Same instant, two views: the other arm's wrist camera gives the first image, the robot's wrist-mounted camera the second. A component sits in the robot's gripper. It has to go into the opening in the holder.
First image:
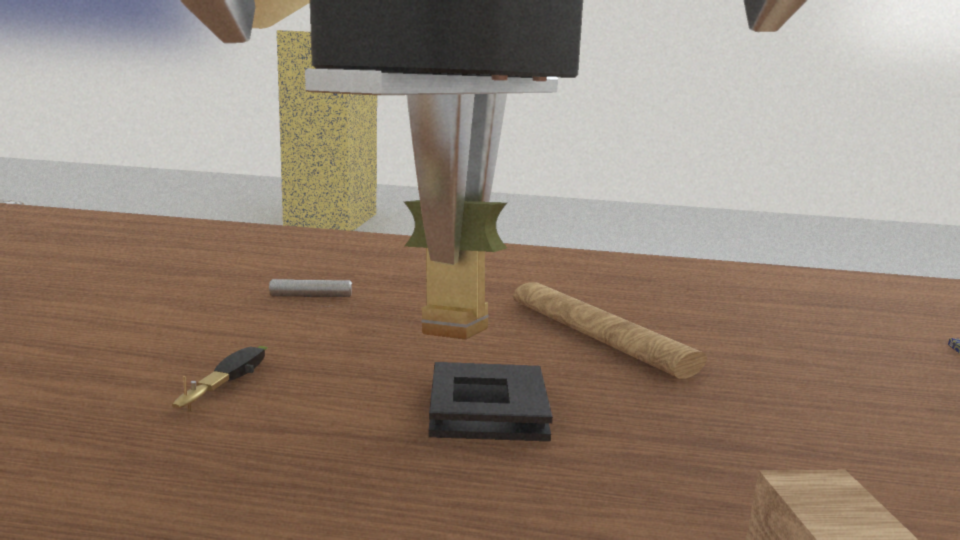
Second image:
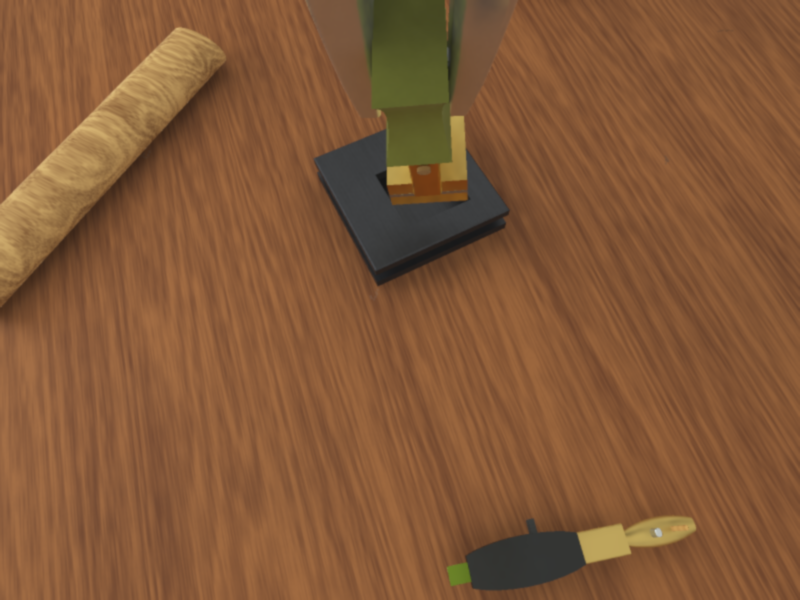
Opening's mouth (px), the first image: [480, 389]
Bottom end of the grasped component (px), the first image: [455, 331]
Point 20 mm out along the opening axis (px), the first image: [483, 339]
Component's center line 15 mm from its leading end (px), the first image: [455, 291]
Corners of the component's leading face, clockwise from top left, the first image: [423, 334], [446, 324], [486, 329], [465, 339]
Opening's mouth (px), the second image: [422, 186]
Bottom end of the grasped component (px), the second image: [428, 171]
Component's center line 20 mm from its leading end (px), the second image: [422, 120]
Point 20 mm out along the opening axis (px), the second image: [423, 139]
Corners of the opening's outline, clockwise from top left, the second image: [375, 174], [436, 148], [470, 199], [406, 227]
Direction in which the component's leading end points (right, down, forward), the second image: [0.12, 0.32, 0.94]
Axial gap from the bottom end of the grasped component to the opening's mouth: 21.1 mm
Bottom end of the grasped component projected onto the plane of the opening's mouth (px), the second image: [427, 218]
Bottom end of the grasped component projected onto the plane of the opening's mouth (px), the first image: [453, 383]

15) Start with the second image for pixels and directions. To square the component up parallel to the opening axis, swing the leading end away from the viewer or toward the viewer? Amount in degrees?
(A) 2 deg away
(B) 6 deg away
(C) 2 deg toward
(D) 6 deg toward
D

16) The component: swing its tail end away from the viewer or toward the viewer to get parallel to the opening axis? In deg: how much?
6 deg away

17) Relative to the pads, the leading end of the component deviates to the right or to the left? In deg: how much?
5 deg right

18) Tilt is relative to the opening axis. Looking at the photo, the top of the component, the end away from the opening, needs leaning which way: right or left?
right

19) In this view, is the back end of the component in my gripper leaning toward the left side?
Yes

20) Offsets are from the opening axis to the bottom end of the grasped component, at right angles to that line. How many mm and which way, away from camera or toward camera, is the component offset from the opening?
10.9 mm toward the camera.

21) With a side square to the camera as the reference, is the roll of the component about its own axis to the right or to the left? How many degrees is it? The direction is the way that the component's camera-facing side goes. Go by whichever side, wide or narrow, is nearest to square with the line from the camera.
5 deg left

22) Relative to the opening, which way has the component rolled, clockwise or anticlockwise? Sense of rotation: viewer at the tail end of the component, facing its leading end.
Clockwise

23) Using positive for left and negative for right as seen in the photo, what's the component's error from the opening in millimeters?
-1.6 mm
